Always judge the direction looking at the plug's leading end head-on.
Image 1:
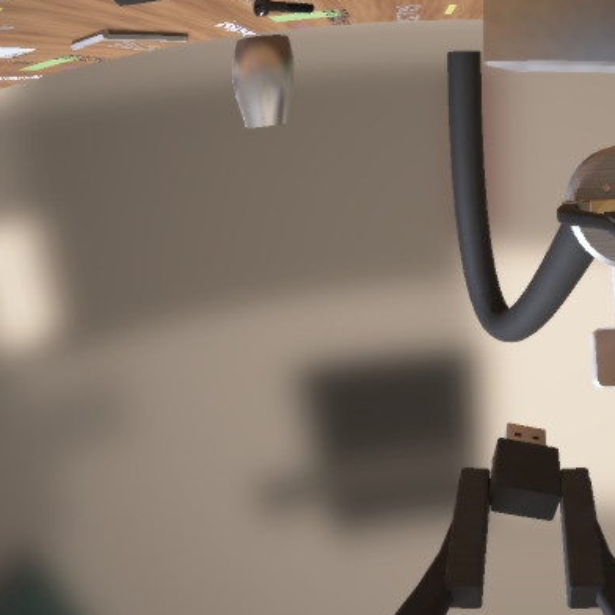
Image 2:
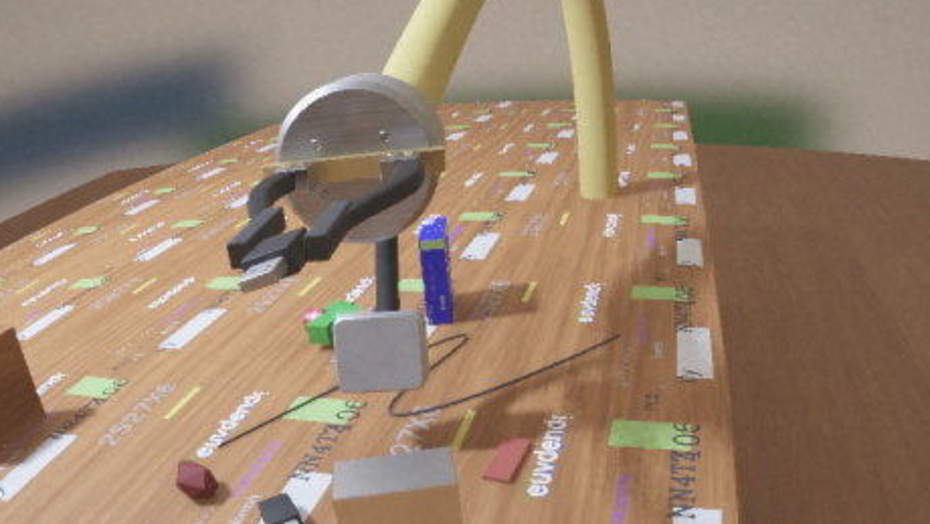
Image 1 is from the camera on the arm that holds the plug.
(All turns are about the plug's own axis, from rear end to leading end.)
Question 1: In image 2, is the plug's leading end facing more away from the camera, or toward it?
toward
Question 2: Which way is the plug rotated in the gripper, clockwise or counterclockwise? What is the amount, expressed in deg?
12.9 degrees counterclockwise
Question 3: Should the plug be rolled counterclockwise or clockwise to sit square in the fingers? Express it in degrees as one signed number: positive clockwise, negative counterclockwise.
+12.9
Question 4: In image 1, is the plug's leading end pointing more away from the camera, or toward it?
away
